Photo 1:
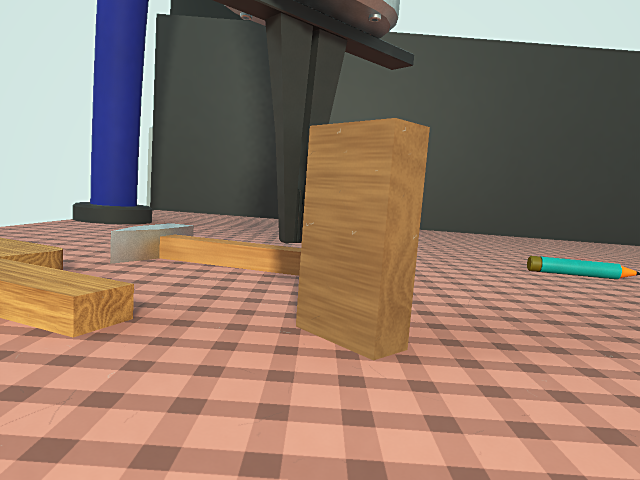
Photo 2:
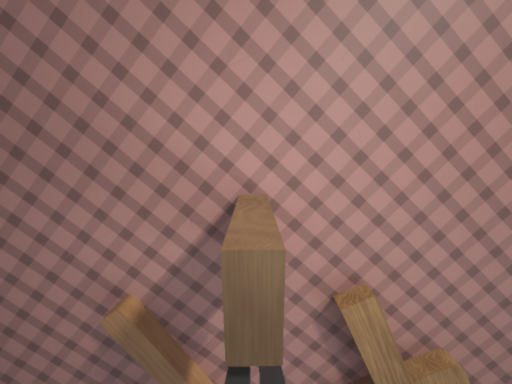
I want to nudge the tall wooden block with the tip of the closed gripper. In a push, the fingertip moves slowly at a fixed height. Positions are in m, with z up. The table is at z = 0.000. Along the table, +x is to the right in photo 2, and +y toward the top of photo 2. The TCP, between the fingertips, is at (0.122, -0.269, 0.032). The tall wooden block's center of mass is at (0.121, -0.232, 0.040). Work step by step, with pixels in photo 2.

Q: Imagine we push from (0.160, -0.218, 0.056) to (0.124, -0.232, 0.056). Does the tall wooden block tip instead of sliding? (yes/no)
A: Center of mass: (253, 250)
Path: (345, 237) to (260, 267)
The push is 0.056 m up, and the edge of the base is 0.011 m past the center of mass.
Tipping takes table friction over about 0.2, and most tables have more.
Answer: yes
